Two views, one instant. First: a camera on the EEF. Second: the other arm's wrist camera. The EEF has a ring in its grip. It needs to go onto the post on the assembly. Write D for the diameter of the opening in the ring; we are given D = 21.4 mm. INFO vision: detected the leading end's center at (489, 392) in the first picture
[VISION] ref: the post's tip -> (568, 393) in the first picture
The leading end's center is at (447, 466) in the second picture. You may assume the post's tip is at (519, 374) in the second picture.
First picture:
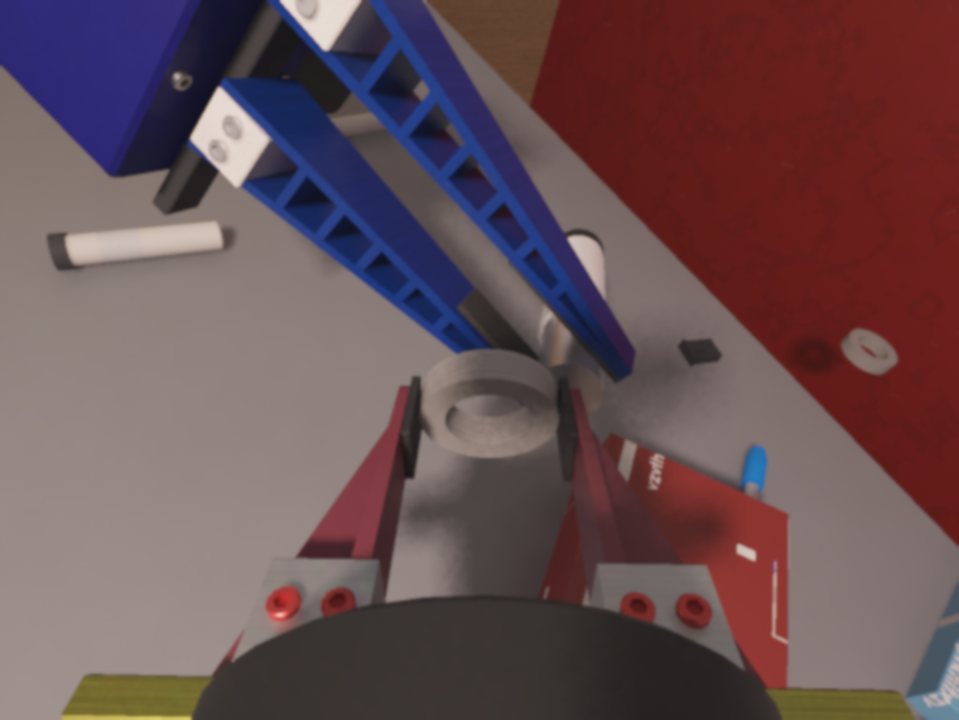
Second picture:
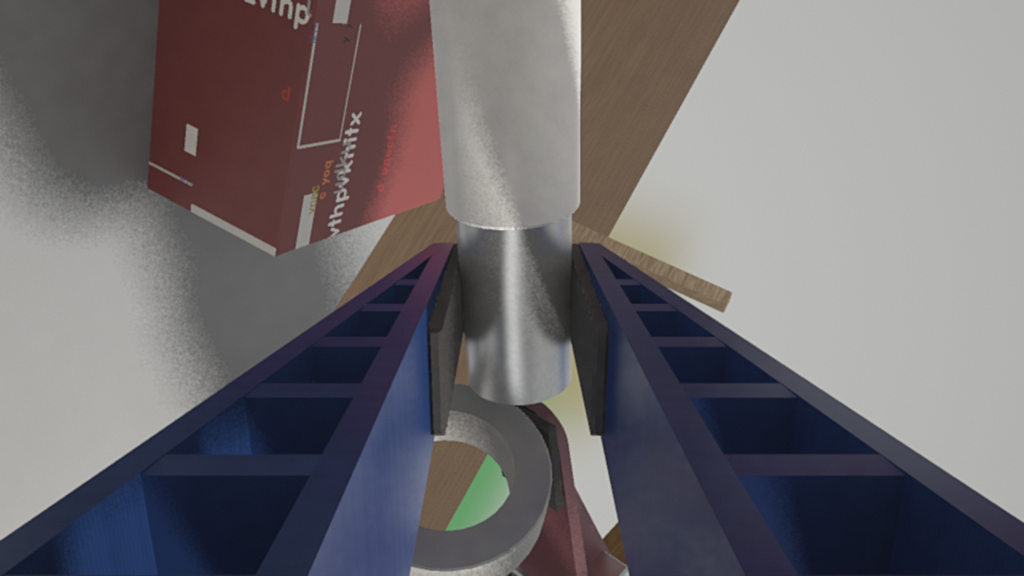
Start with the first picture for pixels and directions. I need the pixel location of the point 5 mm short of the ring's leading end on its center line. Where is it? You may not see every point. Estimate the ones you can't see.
(489, 408)

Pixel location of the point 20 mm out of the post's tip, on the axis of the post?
(564, 442)

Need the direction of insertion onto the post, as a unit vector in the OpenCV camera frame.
[0.17, -0.51, 0.84]

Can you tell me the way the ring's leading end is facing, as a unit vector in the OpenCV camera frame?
[0.02, -0.76, 0.65]

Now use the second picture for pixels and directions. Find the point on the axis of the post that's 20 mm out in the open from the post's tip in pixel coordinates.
(523, 466)

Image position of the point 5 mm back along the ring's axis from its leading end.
(446, 483)

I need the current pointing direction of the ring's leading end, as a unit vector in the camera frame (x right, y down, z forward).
[0.09, -0.70, -0.70]

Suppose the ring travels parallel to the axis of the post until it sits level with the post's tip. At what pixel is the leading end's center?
(444, 433)

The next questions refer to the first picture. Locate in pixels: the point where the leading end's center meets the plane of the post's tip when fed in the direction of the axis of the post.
(493, 378)

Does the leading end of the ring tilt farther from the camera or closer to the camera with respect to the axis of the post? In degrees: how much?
Closer, 18 degrees

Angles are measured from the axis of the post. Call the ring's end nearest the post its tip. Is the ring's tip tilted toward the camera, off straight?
Yes.

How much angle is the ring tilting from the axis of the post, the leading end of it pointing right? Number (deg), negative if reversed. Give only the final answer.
-10

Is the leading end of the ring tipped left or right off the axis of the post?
Left

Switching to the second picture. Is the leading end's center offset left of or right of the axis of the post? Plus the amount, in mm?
Left, 12.8 mm
